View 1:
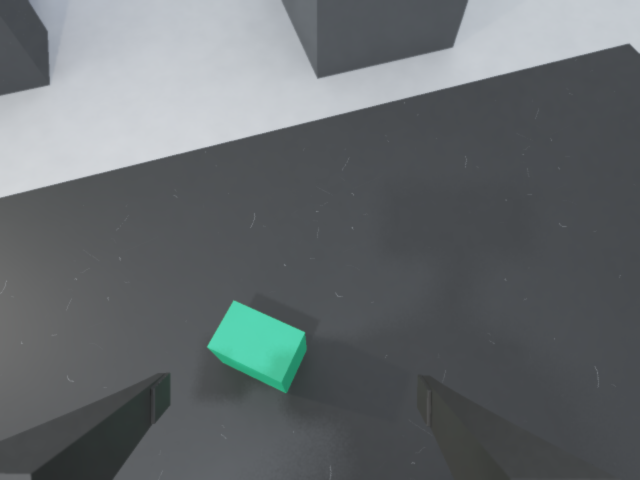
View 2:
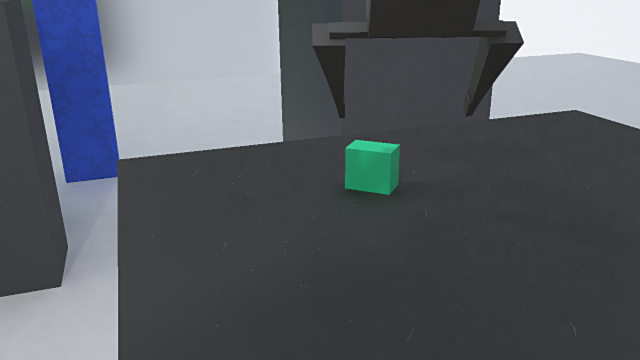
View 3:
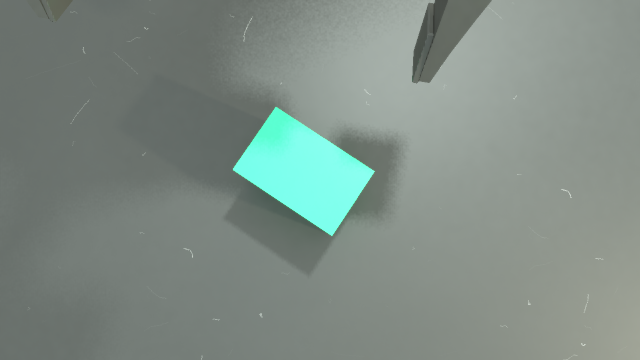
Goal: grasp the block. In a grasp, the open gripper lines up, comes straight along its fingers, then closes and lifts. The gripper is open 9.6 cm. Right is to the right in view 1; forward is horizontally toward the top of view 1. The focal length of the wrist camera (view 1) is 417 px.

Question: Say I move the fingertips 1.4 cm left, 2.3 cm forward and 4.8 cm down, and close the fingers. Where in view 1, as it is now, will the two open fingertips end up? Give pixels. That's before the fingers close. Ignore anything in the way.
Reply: (179, 355) and (365, 356)

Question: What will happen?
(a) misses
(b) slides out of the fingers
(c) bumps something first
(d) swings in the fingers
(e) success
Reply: e

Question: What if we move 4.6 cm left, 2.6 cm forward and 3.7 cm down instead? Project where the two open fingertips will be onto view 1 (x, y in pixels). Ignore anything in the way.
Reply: (110, 345) and (304, 347)

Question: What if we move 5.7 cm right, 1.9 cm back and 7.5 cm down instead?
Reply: (318, 447) and (500, 449)

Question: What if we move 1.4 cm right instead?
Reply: (206, 388) and (452, 390)

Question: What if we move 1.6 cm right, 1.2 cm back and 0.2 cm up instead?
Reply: (205, 422) and (464, 425)

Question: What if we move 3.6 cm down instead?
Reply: (195, 399) and (401, 401)

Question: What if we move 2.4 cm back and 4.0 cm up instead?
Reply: (110, 459) and (456, 462)

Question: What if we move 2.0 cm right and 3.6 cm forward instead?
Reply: (232, 301) and (455, 303)

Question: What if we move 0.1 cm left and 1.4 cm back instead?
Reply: (162, 427) and (419, 430)
